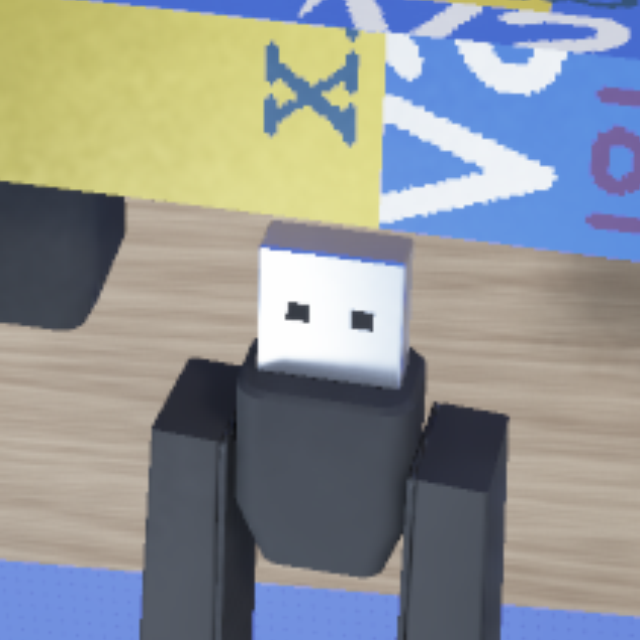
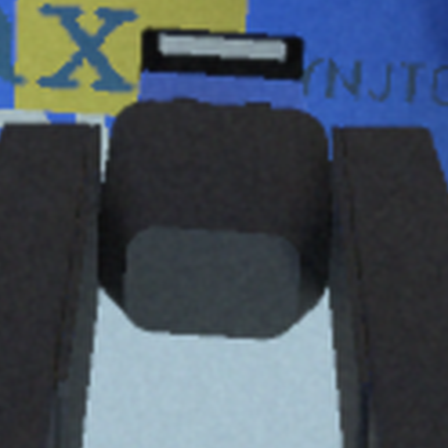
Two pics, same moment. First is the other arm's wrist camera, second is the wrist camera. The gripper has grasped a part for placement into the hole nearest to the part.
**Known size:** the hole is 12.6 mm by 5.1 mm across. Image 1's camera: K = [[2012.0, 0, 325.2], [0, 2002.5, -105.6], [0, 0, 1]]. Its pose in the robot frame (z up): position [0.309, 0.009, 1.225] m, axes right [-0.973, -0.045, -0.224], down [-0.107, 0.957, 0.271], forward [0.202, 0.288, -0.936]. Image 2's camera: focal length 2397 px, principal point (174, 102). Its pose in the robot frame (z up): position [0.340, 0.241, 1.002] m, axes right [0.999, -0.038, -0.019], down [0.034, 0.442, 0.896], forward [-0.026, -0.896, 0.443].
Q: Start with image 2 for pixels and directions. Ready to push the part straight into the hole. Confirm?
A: Yes. It's lined up and straight, so push it straight in.
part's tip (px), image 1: (337, 241)
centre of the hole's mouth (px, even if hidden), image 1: (341, 149)
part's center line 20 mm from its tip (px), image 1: (330, 446)
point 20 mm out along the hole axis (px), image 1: (334, 363)
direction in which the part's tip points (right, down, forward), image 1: [0.03, -0.93, -0.36]
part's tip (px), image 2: (220, 103)
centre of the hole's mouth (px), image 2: (221, 62)
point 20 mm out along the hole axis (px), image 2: (216, 165)
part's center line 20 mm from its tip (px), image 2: (215, 217)
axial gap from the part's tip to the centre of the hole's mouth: 8 mm
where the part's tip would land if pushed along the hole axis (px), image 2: (222, 63)
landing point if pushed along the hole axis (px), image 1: (340, 150)
